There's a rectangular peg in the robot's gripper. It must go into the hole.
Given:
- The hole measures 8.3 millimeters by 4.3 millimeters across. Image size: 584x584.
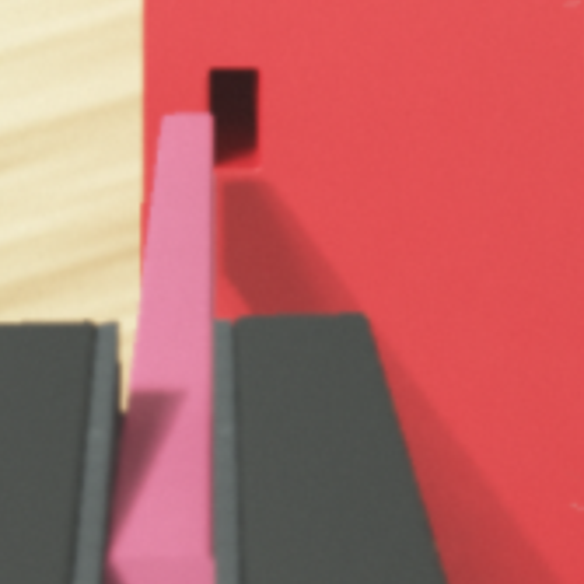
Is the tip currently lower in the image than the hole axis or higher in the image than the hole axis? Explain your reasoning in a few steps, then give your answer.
Tip at [188, 165], hole at [234, 119]
Gap along the axis ≈ 6.8 mm
Pushed straight in, it lands at [189, 148]
Its miss has a component of 28.7 px down in the image
Scale that way ≈ 12.23 px/mm
Offset = 28.7 / 12.23 = 2.3 mm
So: lower

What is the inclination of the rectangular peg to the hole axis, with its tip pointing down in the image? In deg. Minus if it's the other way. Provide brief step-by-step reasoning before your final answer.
Tip at [188, 165]
50 mm back along its center line: [177, 374]
If it were straight, that would be at [175, 359]
The difference has a component of 14.9 px down in the image
At about 19.08 px/mm, that's 14.9 / 19.08 = 0.8 mm
Its rear end leans asin(0.8 / 50) = 1° that way, so its tip points up in the image
So: -1

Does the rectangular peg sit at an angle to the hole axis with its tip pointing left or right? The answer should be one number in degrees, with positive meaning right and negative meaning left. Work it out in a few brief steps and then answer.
Tip at [188, 165]
50 mm back along its center line: [177, 374]
If it were straight, that would be at [175, 359]
The difference has a component of 2.3 px right
At about 18.6 px/mm, that's 2.3 / 18.6 = 0.1 mm
Its rear end leans asin(0.1 / 50) = 0° that way
So: 0
